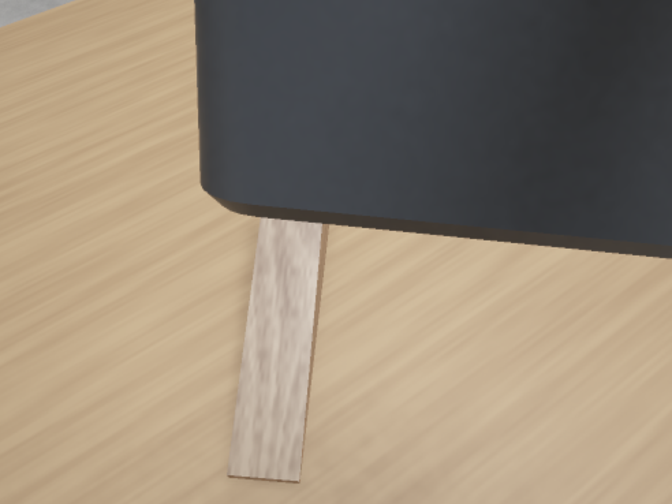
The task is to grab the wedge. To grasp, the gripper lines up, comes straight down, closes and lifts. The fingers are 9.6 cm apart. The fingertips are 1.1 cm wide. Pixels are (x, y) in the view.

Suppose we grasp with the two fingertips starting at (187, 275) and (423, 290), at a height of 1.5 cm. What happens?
It's held firmly, and lifts cleanly.
